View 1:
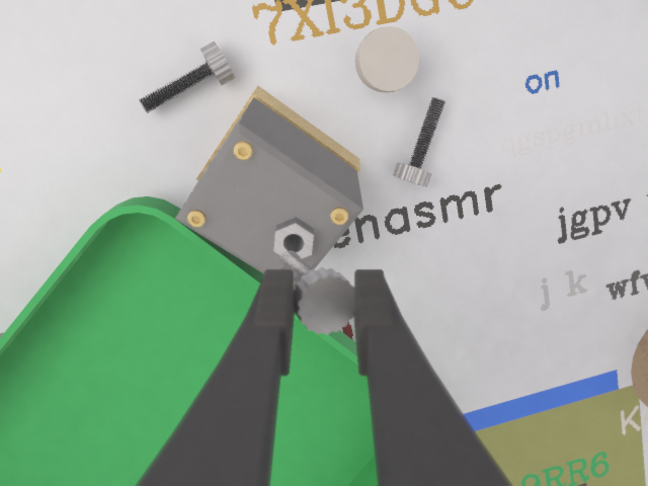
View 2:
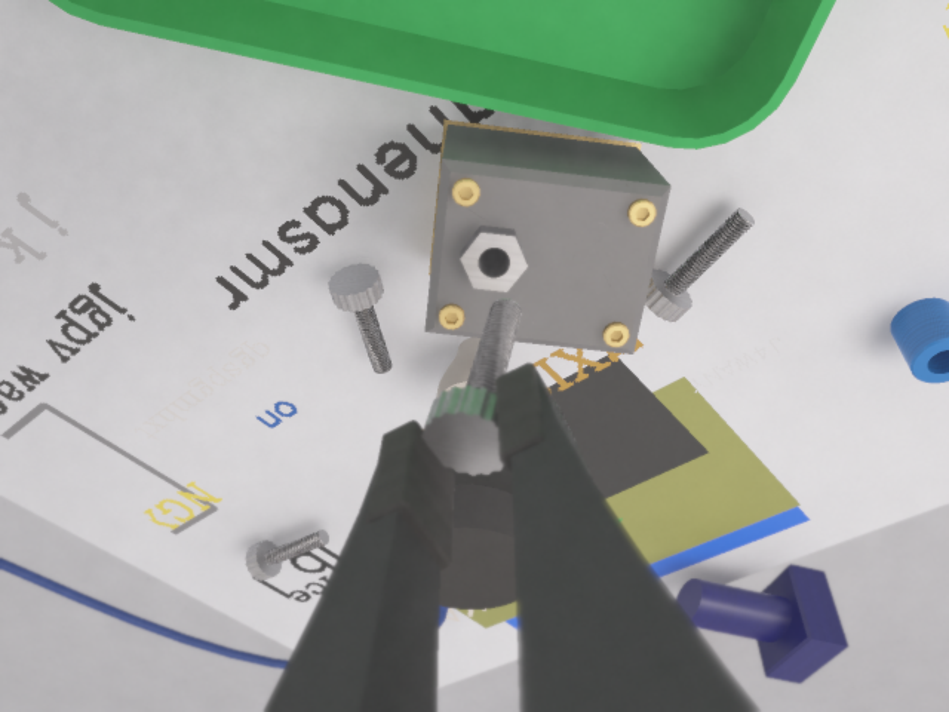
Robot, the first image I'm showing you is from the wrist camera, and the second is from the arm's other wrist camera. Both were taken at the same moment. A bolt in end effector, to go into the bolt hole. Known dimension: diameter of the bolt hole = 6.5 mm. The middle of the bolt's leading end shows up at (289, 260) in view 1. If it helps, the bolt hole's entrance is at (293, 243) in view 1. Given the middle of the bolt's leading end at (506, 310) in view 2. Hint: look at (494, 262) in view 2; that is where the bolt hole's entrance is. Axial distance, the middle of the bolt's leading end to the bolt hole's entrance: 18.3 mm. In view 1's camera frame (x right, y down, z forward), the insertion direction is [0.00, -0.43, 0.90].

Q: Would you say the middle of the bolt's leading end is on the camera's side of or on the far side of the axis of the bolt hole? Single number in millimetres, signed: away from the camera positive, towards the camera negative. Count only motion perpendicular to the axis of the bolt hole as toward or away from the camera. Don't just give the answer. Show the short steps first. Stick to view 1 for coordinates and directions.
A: View 1: tip at (289, 260), bolt hole at (293, 243)
View 2: tip at (506, 310), bolt hole at (494, 262)
Let g be the gap along the axis, d the offset away from view 1's camera, and s the offset to the right in view 1
s ≈ -0.7 mm
In view 1 it looks 5.0 mm out along the axis: 0.44 g + 0.9 d = 5.0
In view 2 it looks 8.8 mm out along the axis: 0.33 g - 0.9 d + 0.29 s = 8.8
Solving: g = 18.2 mm, d = -3.3 mm
=> -3.3

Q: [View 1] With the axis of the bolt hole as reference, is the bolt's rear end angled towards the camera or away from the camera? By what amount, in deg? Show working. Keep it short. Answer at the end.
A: Tip at (289, 260)
30 mm back along its center line: (323, 299)
If it were straight, that would be at (282, 320)
The difference has a component of 20.3 px towards the camera
At about 3.66 px/mm, that's 20.3 / 3.66 = 5.5 mm
Its rear end leans asin(5.5 / 30) = 11° that way, so its tip points away from the camera
=> 11° towards
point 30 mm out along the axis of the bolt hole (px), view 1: (288, 292)
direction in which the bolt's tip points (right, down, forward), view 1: [-0.32, -0.27, 0.91]
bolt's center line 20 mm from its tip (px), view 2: (484, 384)
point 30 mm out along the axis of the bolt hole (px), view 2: (498, 321)
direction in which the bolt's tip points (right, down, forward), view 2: [0.21, -0.66, 0.72]
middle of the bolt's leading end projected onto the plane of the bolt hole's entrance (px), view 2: (503, 275)
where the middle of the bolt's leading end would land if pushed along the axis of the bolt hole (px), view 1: (292, 233)
